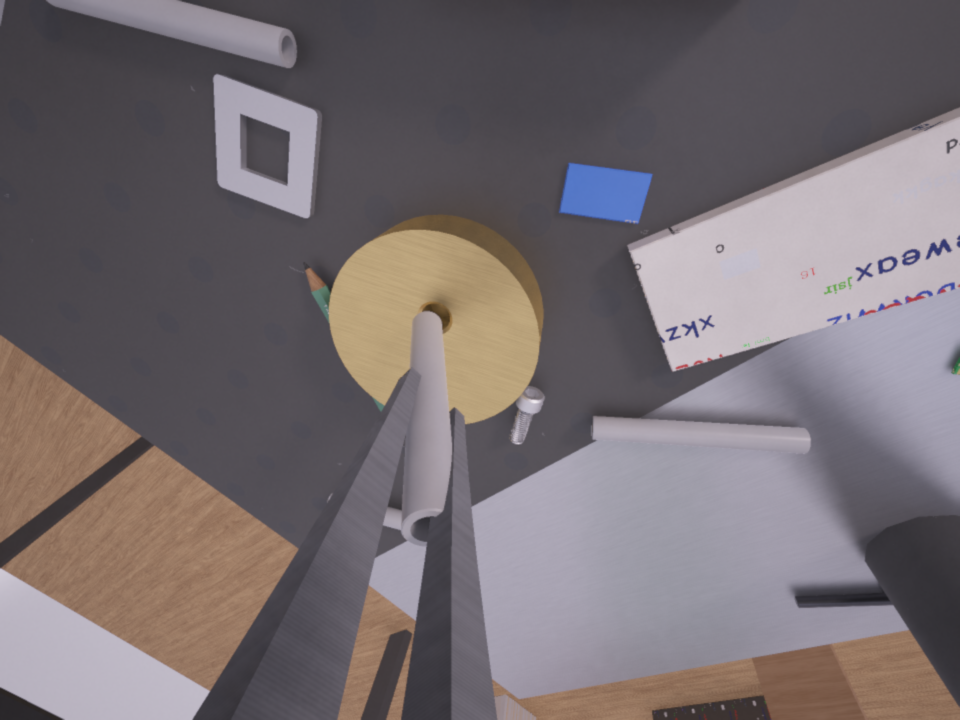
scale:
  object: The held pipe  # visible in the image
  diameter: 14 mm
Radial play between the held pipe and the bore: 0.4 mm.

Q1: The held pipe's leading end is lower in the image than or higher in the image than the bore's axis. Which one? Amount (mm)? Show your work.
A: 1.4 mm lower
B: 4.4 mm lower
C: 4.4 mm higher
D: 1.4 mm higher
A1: Tip at (426, 325), bore at (434, 318)
Gap along the axis ≈ 10.5 mm
Pushed straight in, it lands at (433, 315)
Its miss has a component of 2.6 px toward the top of the picture
Scale that way ≈ 1.86 px/mm
Offset = 2.6 / 1.86 = 1.4 mm
Answer: D
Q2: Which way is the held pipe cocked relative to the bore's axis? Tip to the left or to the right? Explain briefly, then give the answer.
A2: Tip at (426, 325)
50 mm back along its center line: (427, 385)
If it were straight, that would be at (387, 383)
The difference has a component of 38.9 px to the right
At about 2.61 px/mm, that's 38.9 / 2.61 = 14.9 mm
Its tail end leans asin(14.9 / 50) = 17° that way, so its tip points to the left
Answer: Left
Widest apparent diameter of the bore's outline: 30 px
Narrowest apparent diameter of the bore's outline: 26 px
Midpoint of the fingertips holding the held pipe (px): (432, 395)
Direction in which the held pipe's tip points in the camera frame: [-0.11, -0.51, 0.85]
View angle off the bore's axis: 30 deg
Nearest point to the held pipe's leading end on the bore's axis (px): (428, 327)
